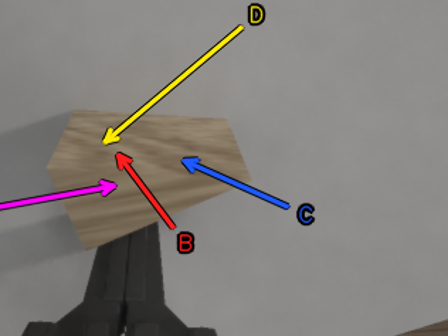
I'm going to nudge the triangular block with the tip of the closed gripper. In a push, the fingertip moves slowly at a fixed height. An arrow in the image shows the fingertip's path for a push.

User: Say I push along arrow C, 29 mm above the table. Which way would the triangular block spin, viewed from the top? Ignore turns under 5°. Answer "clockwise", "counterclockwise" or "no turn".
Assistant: counterclockwise
